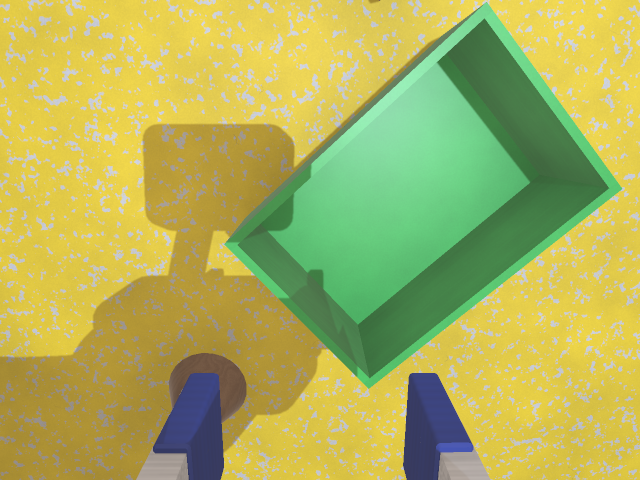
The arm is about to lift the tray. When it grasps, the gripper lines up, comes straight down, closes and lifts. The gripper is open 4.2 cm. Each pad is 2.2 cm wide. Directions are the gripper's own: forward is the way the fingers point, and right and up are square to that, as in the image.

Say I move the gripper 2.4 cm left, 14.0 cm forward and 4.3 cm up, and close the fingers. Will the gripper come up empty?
Yes

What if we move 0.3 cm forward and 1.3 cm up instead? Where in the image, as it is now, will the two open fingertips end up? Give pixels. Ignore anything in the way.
(222, 363) and (405, 363)

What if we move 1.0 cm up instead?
(219, 384) and (407, 383)
